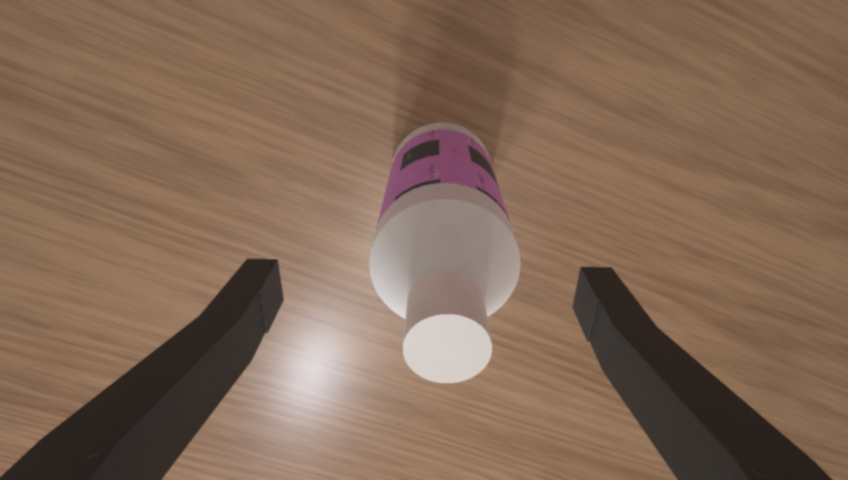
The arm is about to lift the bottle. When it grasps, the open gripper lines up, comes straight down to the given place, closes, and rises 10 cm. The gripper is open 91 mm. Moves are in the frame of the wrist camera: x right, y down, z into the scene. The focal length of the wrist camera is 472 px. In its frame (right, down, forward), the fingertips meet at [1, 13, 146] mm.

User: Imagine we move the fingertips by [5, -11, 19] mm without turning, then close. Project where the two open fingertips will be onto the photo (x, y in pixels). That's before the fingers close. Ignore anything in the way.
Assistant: [312, 243] and [573, 250]

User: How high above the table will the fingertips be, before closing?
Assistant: 134 mm

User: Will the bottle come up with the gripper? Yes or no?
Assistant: No
